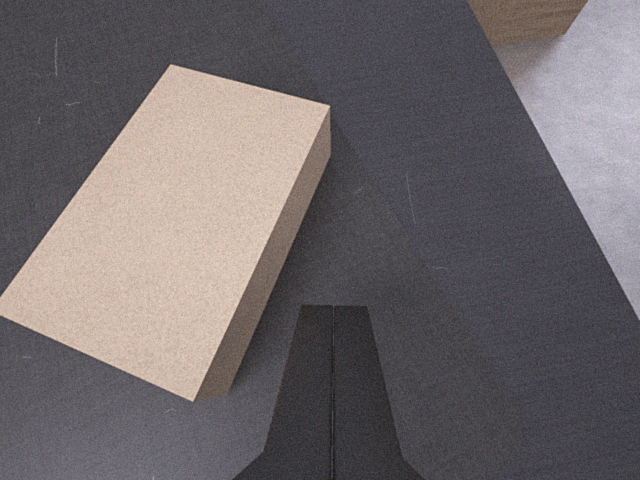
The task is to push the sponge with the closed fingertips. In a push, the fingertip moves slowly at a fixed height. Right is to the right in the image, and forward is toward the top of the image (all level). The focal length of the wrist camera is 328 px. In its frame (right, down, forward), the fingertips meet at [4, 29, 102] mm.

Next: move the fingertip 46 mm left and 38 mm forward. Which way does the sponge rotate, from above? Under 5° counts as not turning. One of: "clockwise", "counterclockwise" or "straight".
straight

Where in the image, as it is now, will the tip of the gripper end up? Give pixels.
[204, 223]
